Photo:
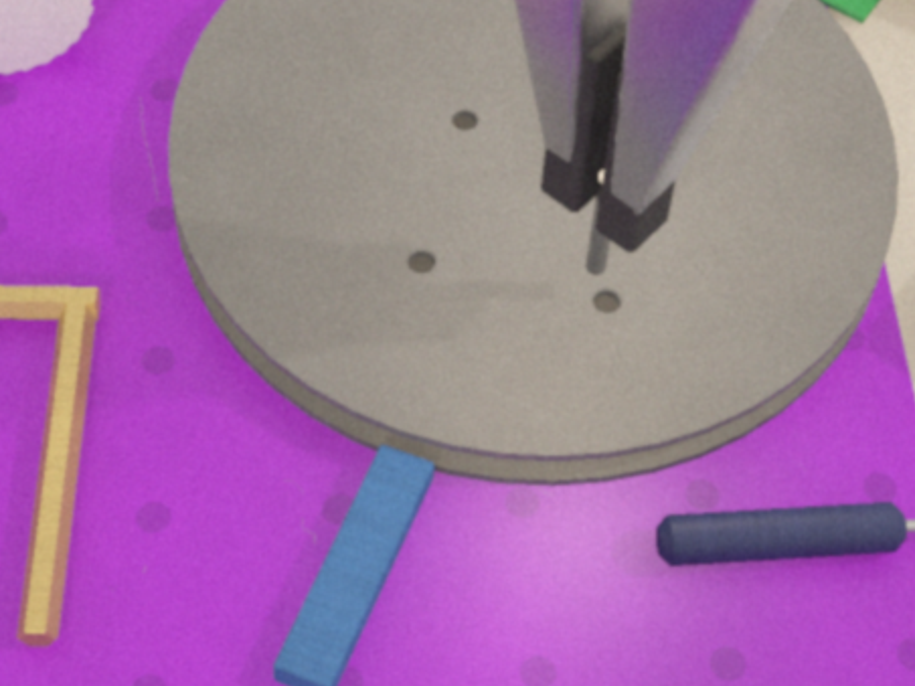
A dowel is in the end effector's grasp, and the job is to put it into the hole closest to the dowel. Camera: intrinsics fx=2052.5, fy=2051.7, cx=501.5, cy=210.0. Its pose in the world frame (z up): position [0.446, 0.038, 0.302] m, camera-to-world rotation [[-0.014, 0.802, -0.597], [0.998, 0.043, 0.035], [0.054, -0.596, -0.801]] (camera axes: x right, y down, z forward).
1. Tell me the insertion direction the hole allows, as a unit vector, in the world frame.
[0.00, 0.00, -1.00]
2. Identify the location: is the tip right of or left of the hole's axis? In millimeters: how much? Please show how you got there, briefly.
Tip at (595, 266), hole at (606, 300)
Gap along the axis ≈ 8.6 mm
Pushed straight in, it lands at (591, 291)
Its miss has a component of 16.1 px left
Scale that way ≈ 5.05 px/mm
Offset = 16.1 / 5.05 = 3.2 mm
Final answer: Left, 3.2 mm
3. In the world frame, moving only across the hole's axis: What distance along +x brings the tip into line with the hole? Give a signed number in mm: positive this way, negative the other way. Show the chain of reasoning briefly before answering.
Move right ≈ 3.2 mm, along [0.15, 0.99, 0.00]
Move farther from the camera ≈ -1.6 mm, along [-0.99, 0.15, 0.00]
x: 3.2 × 0.15 + -1.6 × -0.99 = 2.1 mm
Final answer: 2.1
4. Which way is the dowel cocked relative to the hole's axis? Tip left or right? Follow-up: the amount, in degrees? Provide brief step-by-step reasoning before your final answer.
Tip at (595, 266)
10 mm back along its center line: (600, 236)
If it were straight, that would be at (600, 236)
The difference has a component of 0.0 px right
At about 5.23 px/mm, that's 0.0 / 5.23 = 0.0 mm
Its upper end leans asin(0.0 / 10) = 0° that way
Final answer: 0°
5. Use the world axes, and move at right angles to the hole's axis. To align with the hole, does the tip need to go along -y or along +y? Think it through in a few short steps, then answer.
Move right ≈ 3.2 mm, along [0.15, 0.99, 0.00]
Move farther from the camera ≈ -1.6 mm, along [-0.99, 0.15, 0.00]
y: 3.2 × 0.99 + -1.6 × 0.15 = 2.9 mm
Final answer: +y
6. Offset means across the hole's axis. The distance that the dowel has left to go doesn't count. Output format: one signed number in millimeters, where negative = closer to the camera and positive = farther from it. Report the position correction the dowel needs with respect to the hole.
-1.6
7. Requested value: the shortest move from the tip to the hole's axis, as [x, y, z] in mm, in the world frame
[2.1, 2.9, 0.0]
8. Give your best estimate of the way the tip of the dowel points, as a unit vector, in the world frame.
[0.00, 0.00, -1.00]
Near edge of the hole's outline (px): (604, 311)
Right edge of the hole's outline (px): (620, 302)
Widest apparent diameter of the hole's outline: 27 px
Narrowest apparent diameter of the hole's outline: 22 px
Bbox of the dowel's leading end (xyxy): [585, 257, 606, 275]
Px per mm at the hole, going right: 5.1
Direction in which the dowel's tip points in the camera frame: [-0.05, 0.60, 0.80]
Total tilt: 0°
